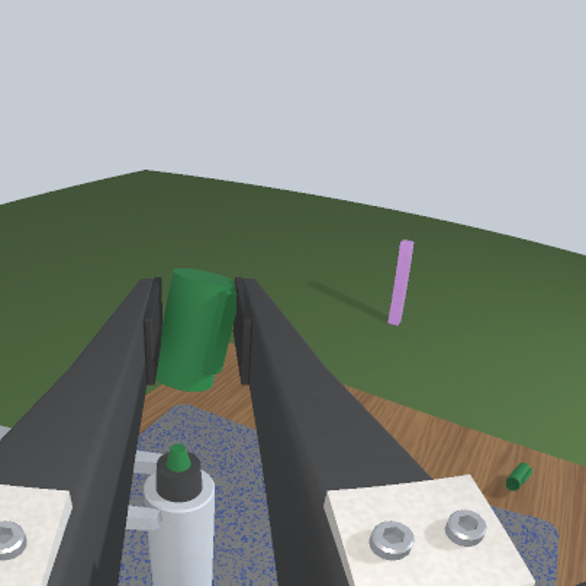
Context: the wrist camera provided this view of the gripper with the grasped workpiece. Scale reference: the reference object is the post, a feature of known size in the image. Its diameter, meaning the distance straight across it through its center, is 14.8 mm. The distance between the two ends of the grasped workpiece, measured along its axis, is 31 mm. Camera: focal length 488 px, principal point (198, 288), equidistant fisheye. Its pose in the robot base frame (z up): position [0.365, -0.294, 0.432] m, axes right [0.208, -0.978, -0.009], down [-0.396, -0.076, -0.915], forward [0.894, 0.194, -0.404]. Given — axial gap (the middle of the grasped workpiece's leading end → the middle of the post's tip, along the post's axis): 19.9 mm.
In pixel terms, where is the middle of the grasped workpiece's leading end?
(182, 378)

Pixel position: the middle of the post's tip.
(178, 448)

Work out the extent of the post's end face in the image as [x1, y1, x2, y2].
[170, 443, 185, 452]

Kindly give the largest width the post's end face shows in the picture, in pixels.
15 px

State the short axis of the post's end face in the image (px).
9 px

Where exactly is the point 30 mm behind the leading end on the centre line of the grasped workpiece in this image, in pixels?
(204, 278)

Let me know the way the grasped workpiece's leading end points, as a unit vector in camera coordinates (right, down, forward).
[-0.21, 0.96, 0.21]

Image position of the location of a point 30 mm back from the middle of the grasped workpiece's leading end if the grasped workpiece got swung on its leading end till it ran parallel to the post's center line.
(181, 280)

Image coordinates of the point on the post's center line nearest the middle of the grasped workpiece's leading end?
(176, 392)

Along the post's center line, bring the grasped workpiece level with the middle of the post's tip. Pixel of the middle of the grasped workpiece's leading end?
(183, 433)

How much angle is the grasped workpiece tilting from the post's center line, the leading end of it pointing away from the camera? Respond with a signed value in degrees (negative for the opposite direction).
-7.5

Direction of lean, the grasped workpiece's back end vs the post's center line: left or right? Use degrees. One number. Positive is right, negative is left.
12.3

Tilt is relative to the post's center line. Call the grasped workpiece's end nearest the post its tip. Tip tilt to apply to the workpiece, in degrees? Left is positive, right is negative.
-12.3°

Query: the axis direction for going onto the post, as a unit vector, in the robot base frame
[-0.06, 0.00, -1.00]

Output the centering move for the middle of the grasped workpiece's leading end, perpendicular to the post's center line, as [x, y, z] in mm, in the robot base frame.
[-7.6, -0.1, 0.5]

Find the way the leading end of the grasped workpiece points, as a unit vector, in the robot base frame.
[-0.23, 0.17, -0.96]

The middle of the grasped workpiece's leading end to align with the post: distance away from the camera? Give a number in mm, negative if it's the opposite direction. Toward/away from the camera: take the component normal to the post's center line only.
-7

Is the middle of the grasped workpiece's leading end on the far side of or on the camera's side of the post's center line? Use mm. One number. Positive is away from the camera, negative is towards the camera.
7
